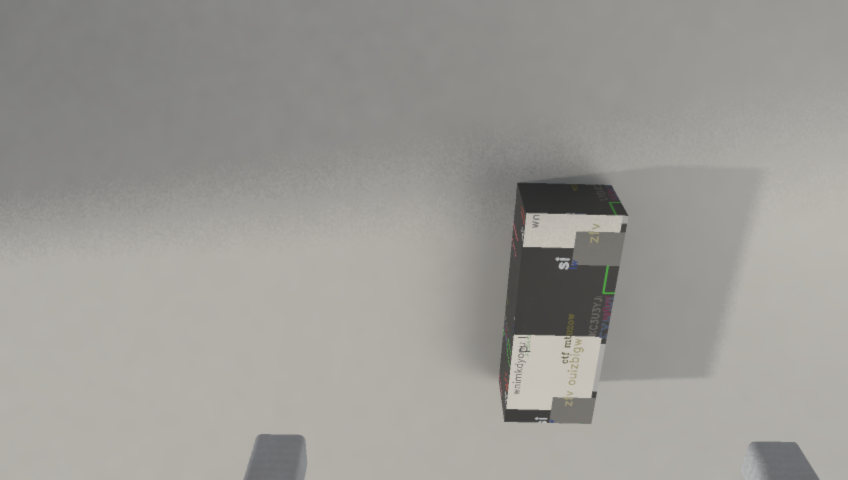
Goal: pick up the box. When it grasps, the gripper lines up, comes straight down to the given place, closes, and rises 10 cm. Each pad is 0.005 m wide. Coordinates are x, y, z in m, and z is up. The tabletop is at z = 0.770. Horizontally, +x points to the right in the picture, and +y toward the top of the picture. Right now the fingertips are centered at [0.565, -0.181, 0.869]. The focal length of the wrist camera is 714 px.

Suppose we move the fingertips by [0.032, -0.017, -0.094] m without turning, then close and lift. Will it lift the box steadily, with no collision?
Yes

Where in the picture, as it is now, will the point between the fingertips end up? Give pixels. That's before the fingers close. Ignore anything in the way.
[589, 273]
